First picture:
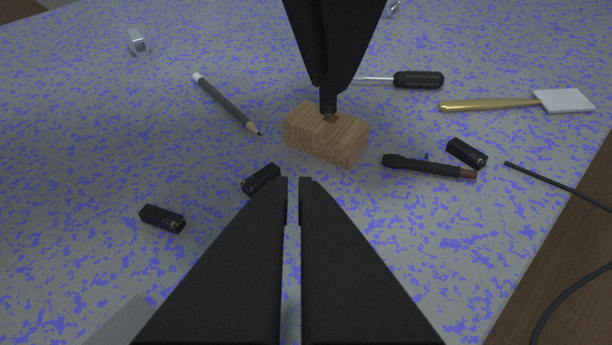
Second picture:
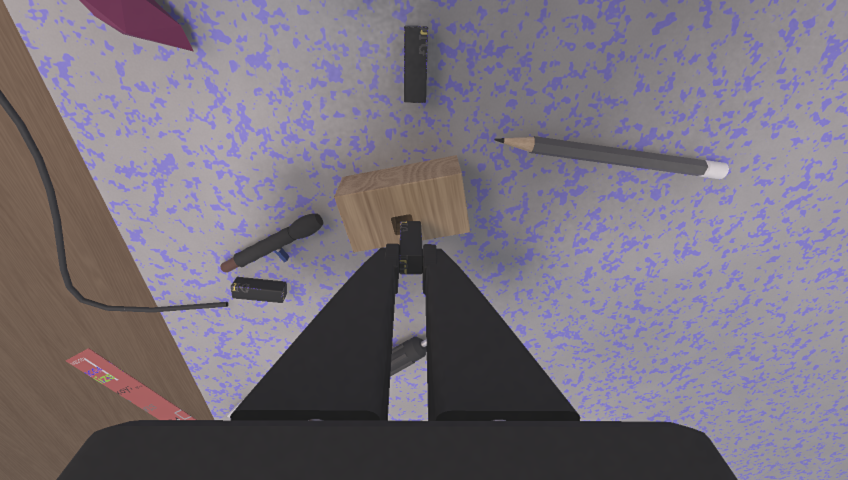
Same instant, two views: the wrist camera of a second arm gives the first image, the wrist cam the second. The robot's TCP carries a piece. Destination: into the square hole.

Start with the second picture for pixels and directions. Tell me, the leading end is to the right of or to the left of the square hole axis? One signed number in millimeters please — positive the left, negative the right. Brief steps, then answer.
Leading end at x=410, y=229, square hole at x=403, y=224
Gap along the axis ≈ 3.2 mm
Pushed straight in, it lands at x=410, y=226
Its miss has a component of 7.6 px to the right
Scale that way ≈ 2.13 px/mm
Offset = 7.6 / 2.13 = 3.6 mm
Answer: -3.6

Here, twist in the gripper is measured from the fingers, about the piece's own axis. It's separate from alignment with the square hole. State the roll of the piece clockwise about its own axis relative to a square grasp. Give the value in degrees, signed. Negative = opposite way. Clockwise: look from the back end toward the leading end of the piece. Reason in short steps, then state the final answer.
Across its leading end, its midline runs from x=400, y=229 to x=420, y=229
Square in the fingers, that would run from x=400, y=229 to x=420, y=229
So it's rolled about 0°
Answer: 0

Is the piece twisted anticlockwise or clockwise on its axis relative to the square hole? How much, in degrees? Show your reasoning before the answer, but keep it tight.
Across its leading end, its midline runs from x=400, y=229 to x=420, y=229
Matched to the square hole, that would run from x=400, y=231 to x=420, y=227
So it's rolled about 13° clockwise
Answer: 13° clockwise
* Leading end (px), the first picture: x=328, y=112
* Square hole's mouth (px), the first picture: x=331, y=118
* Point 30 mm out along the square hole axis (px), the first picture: x=331, y=83
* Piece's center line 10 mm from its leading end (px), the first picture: x=328, y=101
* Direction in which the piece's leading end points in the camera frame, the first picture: [0.04, 0.70, 0.71]
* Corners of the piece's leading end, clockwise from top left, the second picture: x=400, y=220, x=421, y=220, x=420, y=238, x=400, y=238
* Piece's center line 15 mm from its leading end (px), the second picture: x=410, y=247
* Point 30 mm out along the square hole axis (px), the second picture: x=401, y=261
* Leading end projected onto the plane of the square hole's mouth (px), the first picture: x=328, y=115
